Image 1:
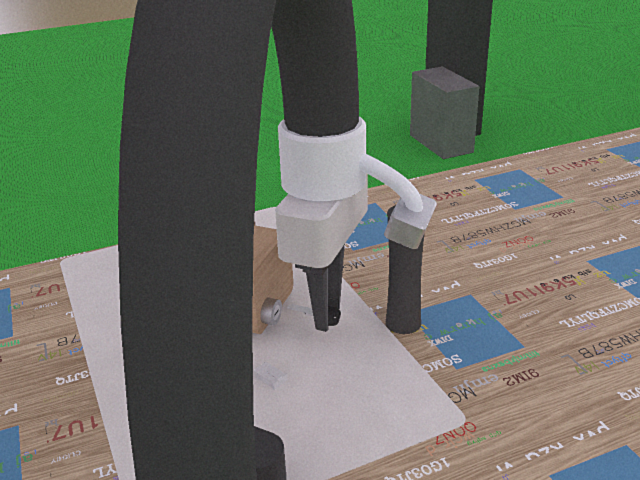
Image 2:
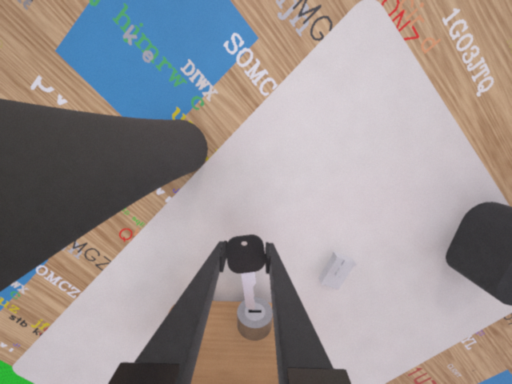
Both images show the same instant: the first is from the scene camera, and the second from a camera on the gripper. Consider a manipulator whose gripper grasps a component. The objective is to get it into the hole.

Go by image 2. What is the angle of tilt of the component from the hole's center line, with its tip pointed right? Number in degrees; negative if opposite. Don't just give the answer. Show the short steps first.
Tip at (252, 308)
50 mm back along its center line: (243, 237)
If it were straight, that would be at (255, 241)
The difference has a component of 12.6 px left
At about 1.66 px/mm, that's 12.6 / 1.66 = 7.6 mm
Its tail end leans asin(7.6 / 50) = 9° that way, so its tip points right
Final answer: +9

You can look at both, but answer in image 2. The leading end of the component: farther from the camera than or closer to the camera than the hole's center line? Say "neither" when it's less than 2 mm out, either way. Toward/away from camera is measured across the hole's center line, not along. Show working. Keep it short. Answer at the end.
Image 2: tip at (252, 308), hole at (254, 311)
Image 1: tip at (288, 306), hole at (276, 312)
Let g be the gap along the axis, d the offset away from image 2's camera, and s the offset to the right in image 2
s ≈ -1.5 mm
In image 2 it looks 1.6 mm out along the axis: 0.67 g + 0.74 d + 0.01 s = 1.6
In image 1 it looks 9.6 mm out along the axis: 0.93 g + 0.23 d - 0.29 s = 9.6
Solving: g = 12.0 mm, d = -8.7 mm
Final answer: Closer

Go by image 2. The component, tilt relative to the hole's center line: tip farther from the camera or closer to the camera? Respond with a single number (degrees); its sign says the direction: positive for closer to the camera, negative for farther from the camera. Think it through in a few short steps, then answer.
Tip at (252, 308)
50 mm back along its center line: (243, 237)
If it were straight, that would be at (255, 241)
The difference has a component of 5.3 px farther from the camera
At about 0.87 px/mm, that's 5.3 / 0.87 = 6.1 mm
Its tail end leans asin(6.1 / 50) = 7° that way, so its tip points closer to the camera
Final answer: +7

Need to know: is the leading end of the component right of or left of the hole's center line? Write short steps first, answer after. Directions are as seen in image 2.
Tip at (252, 308), hole at (254, 311)
Gap along the axis ≈ 11.9 mm
Pushed straight in, it lands at (252, 322)
Its miss has a component of 2.2 px left
Scale that way ≈ 1.43 px/mm
Offset = 2.2 / 1.43 = 1.5 mm
Final answer: Left
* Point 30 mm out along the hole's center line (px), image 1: (305, 318)
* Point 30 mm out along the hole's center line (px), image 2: (256, 276)
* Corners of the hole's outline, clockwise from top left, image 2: (248, 309), (261, 310), (261, 313), (248, 312)
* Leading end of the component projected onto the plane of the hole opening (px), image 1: (276, 304)

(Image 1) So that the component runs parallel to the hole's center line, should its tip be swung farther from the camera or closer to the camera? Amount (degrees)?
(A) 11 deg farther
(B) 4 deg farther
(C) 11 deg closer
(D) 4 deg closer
A
